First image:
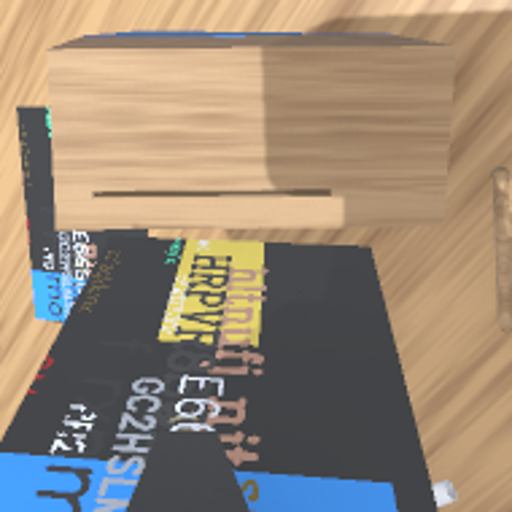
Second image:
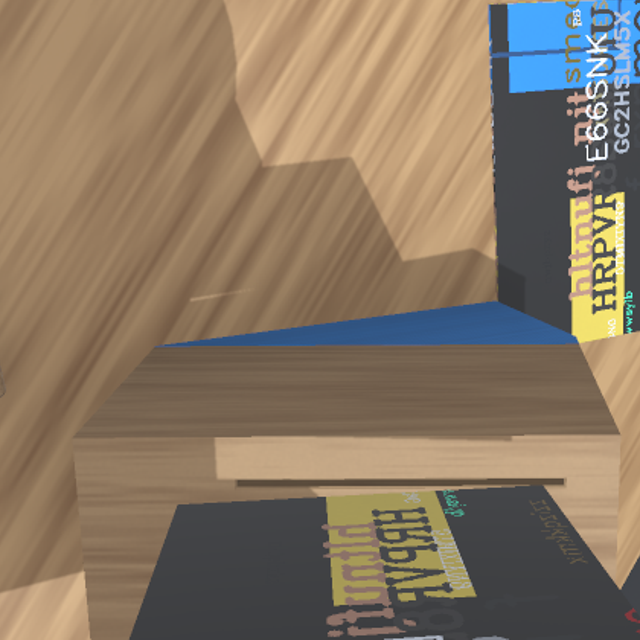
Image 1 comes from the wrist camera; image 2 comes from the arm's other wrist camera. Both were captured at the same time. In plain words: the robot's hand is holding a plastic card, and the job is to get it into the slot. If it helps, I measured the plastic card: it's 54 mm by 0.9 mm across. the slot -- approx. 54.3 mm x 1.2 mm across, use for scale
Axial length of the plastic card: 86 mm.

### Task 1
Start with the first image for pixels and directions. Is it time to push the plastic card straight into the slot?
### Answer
No. Swing the plastic card's back end 8.4 degrees to the right and 5.1 degrees nearer to the camera, pivoting on its tip. Move the plastic card 4 mm to the left and 6 mm nearer to the camera. Then guide it straight in.
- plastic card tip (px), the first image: (237, 242)
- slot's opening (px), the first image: (212, 193)
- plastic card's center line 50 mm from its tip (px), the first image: (216, 393)
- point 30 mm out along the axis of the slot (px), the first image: (217, 235)
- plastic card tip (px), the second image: (364, 497)
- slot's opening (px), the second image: (400, 483)
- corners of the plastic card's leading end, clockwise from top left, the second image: (187, 503), (533, 485), (533, 490), (187, 509)
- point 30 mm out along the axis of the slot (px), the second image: (392, 574)
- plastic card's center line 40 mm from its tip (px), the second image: (385, 613)
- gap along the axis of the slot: 17 mm
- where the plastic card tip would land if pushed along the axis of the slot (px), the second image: (371, 451)
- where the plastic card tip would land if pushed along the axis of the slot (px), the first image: (232, 217)
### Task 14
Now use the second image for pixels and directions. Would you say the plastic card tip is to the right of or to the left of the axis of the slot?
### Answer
left
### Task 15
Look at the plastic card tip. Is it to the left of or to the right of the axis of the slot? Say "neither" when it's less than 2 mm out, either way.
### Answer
left
